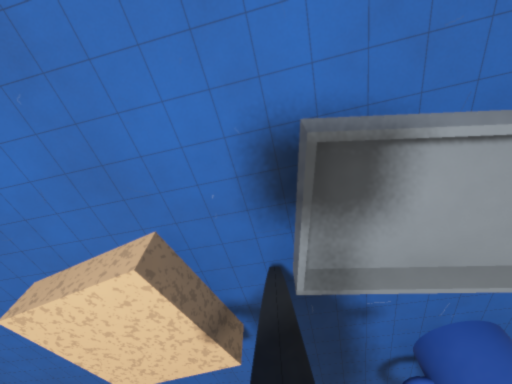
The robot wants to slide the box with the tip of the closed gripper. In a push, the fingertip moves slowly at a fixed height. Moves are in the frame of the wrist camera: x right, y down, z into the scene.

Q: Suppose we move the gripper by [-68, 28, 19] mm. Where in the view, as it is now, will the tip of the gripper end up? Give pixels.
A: [177, 299]

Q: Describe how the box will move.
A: It slides along with almost no turn.
